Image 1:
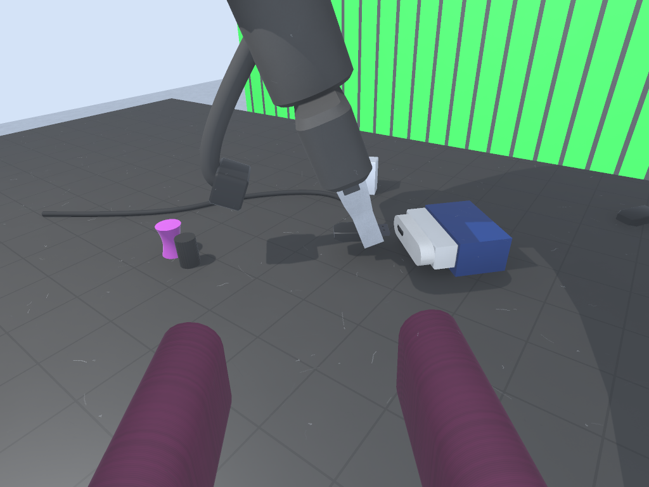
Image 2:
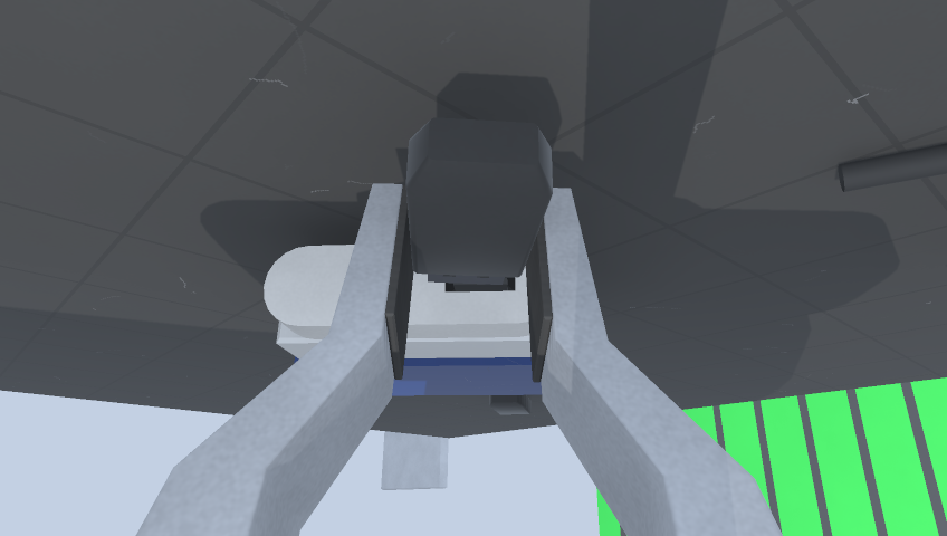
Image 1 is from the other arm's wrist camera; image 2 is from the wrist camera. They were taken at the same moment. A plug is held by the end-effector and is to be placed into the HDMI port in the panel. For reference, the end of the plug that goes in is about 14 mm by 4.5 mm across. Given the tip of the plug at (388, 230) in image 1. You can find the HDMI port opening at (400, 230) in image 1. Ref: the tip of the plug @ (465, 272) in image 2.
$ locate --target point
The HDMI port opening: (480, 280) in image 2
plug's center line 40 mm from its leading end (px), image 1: (339, 232)
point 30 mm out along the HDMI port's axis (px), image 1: (364, 234)
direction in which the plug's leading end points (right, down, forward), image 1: [1.00, -0.03, 0.01]
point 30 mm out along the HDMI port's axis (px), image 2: (467, 214)
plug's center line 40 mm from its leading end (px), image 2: (481, 159)
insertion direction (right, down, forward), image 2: [0.07, 0.37, 0.93]
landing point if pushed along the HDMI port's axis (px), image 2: (470, 291)
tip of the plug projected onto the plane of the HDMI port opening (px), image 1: (401, 229)
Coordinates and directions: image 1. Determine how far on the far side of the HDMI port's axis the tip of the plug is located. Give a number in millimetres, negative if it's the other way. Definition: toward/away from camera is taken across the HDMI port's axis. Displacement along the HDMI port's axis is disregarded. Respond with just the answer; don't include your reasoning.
-3
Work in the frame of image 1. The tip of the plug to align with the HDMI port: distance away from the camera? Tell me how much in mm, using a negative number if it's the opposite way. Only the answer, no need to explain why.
3
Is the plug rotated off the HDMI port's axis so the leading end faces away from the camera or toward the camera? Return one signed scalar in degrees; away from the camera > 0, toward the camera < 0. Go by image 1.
-7
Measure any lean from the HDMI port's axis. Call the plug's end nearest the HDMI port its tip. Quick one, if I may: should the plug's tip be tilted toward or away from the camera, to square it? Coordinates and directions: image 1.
Away
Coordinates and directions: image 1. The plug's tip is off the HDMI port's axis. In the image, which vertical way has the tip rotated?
Down
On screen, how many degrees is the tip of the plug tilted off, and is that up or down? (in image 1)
4°, down
